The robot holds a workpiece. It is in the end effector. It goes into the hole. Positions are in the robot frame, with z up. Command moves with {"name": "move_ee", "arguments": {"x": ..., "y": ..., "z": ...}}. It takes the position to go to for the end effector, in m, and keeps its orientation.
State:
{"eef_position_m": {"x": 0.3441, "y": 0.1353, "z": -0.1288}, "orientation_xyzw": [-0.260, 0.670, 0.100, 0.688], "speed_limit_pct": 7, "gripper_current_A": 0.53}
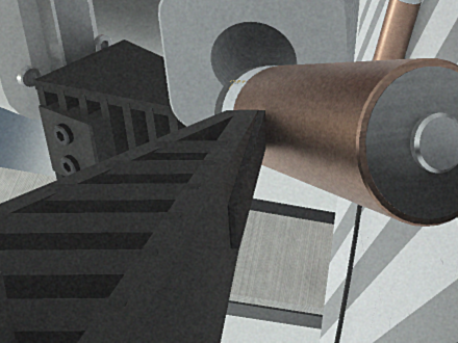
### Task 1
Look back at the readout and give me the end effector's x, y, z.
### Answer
{"x": 0.3441, "y": 0.1353, "z": -0.1288}
